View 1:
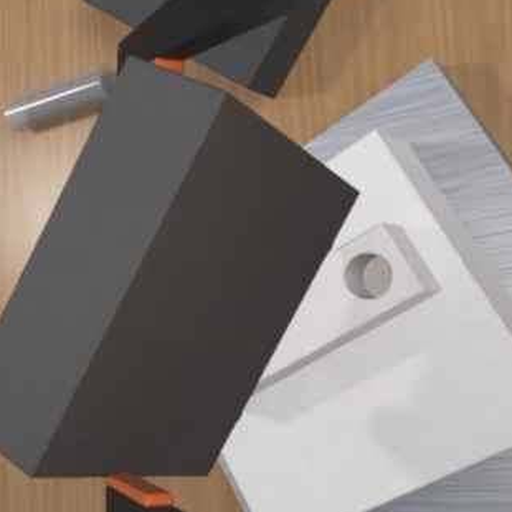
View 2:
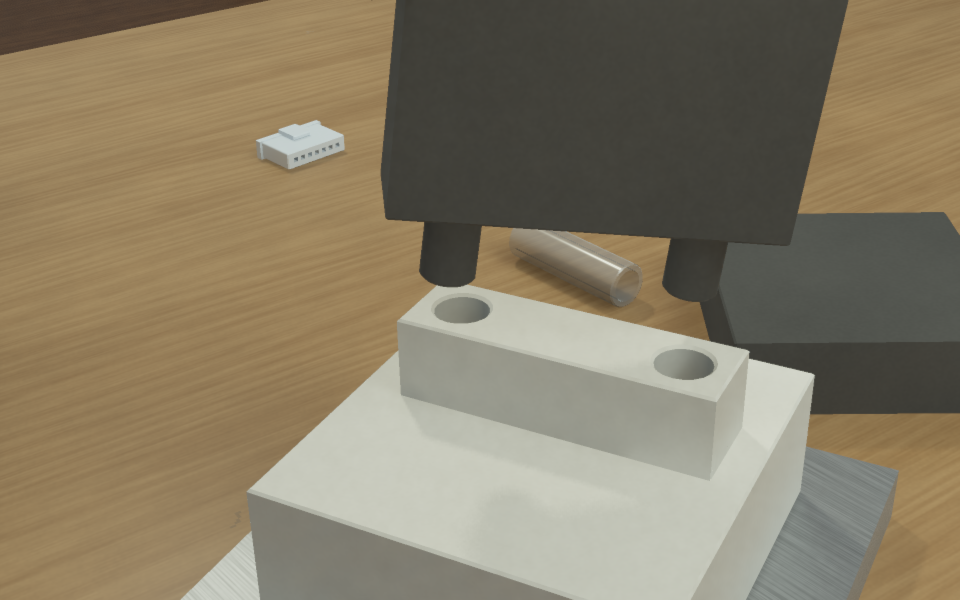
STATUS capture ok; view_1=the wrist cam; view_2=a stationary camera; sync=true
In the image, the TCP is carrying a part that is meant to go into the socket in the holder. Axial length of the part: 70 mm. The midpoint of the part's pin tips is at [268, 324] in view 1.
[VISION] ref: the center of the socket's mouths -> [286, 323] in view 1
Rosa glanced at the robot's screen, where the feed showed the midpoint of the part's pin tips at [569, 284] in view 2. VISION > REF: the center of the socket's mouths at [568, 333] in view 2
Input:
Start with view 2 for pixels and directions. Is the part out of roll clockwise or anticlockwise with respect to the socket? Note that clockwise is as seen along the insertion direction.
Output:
anticlockwise
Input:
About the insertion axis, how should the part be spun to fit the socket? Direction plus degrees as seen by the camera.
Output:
CW 33°
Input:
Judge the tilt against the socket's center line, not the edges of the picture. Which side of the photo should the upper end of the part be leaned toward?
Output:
The left.
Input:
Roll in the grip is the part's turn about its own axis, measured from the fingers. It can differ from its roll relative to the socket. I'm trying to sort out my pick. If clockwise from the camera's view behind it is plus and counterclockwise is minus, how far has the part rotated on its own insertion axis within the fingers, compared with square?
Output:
25°
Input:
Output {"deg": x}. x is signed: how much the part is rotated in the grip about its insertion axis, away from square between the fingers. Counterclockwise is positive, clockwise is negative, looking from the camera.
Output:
{"deg": -25}
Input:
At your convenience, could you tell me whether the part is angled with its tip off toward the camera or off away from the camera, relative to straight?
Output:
Toward
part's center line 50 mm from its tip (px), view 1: [148, 286]
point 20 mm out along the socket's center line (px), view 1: [244, 325]
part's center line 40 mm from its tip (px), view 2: [611, 24]
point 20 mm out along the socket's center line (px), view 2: [571, 216]
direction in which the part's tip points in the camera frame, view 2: [-0.12, 0.89, 0.44]
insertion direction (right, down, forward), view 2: [0.02, 0.87, 0.49]
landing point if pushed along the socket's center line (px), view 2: [568, 333]
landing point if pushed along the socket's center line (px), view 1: [285, 323]
